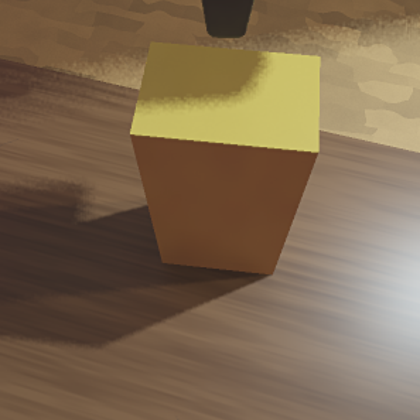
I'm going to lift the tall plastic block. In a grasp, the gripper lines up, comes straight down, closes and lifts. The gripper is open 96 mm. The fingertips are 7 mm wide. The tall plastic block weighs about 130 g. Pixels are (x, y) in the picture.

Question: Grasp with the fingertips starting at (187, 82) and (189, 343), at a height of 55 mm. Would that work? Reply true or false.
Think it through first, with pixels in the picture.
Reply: Way in: clear.
The fingers overlap it by 42 mm from their tips.
Width at the pads: 32 mm
Once gripped, the pads press on it head-on.
Weight: about 130 g
Center of mass: (224, 181), 13 mm horizontally from the middle of where it's gripped
The pads can hold that.
Answer: true
